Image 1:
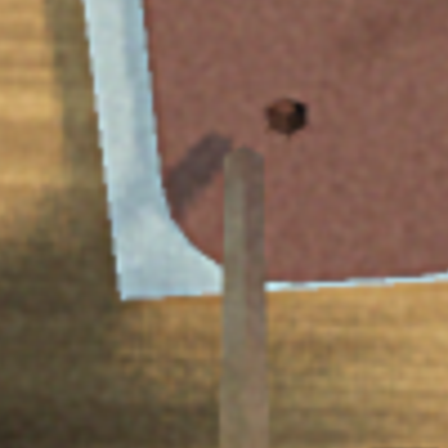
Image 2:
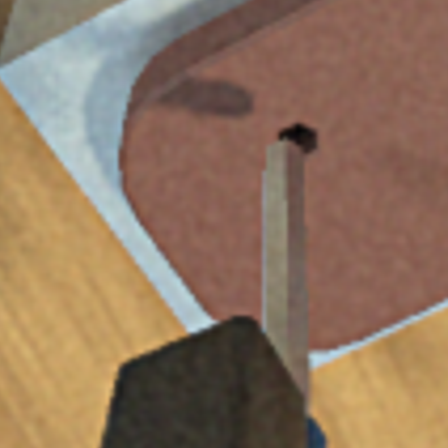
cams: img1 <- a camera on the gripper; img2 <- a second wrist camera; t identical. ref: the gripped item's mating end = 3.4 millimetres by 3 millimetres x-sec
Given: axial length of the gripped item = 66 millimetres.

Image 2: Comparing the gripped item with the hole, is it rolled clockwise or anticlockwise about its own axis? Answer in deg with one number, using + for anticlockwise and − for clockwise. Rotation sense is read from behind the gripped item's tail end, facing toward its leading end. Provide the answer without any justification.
-3.8
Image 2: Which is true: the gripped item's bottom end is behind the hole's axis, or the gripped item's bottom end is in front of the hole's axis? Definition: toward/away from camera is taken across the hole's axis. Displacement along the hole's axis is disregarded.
in front
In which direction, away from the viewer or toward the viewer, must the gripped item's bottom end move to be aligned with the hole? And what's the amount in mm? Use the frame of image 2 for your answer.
3.3 mm away
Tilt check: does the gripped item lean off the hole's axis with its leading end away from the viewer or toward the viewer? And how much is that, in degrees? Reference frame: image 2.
0.1° away
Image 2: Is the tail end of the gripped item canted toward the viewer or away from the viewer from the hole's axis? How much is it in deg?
0.1° toward
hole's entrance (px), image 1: (287, 119)
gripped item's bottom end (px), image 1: (244, 163)
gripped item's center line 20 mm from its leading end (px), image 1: (244, 317)
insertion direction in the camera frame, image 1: [-0.01, -0.49, 0.87]
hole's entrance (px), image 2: (298, 143)
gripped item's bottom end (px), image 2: (283, 155)
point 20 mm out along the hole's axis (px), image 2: (302, 278)
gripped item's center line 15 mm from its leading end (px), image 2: (285, 261)
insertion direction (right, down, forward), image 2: [-0.01, -0.49, 0.87]
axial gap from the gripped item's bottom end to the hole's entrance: 7.3 mm
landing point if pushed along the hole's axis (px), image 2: (283, 110)
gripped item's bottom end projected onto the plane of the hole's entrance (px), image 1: (244, 116)
